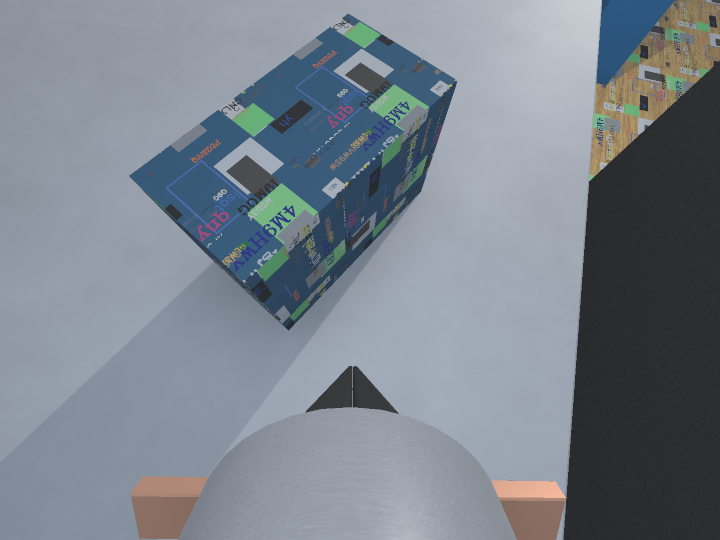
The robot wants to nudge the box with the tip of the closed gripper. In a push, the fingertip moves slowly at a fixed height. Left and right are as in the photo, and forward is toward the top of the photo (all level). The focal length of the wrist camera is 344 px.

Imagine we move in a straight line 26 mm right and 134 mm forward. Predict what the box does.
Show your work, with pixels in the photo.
The push goes from [352, 371] to [398, 137].
In the photo, it goes mostly up.
The center of mass is at [315, 185].
The push's line passes right of the center of mass.
Pushing up, right of the center of mass, turns it counterclockwise.
Answer: It slides, and turns counterclockwise by about 15° (seen from above).
